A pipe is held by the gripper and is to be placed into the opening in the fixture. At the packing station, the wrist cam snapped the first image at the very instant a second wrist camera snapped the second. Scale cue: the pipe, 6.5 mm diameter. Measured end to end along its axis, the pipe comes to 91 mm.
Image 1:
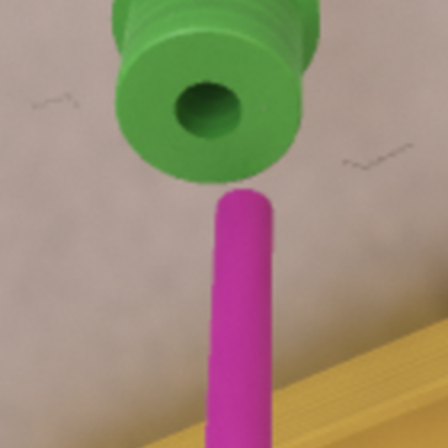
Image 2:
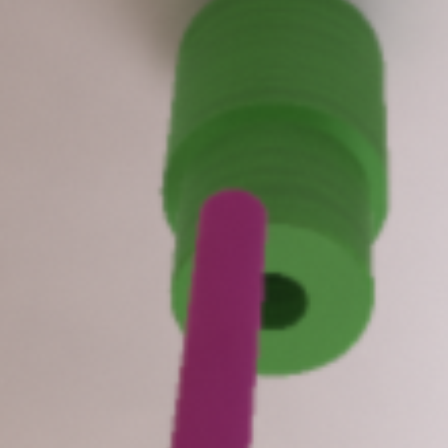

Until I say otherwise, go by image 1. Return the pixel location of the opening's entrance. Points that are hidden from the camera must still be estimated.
(208, 110)
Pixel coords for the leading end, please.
(244, 210)
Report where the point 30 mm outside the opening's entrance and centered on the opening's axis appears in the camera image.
(192, 291)
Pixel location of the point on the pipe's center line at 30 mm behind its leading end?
(239, 413)
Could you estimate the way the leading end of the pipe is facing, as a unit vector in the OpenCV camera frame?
[0.00, -0.72, 0.69]
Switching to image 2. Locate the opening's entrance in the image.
(271, 302)
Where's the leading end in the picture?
(233, 218)
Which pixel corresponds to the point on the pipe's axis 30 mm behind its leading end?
(214, 413)
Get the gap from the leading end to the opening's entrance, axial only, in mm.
2.1 mm
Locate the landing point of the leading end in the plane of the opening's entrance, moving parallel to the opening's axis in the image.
(234, 205)
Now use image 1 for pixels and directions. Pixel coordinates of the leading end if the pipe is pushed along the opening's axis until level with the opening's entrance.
(244, 198)
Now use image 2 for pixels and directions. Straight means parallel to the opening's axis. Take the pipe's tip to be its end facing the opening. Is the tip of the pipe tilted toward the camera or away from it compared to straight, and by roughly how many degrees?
Away from the camera, 4°
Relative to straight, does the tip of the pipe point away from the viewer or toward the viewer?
away
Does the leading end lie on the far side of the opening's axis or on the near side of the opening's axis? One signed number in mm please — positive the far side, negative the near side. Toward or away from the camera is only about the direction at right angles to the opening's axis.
-11.7
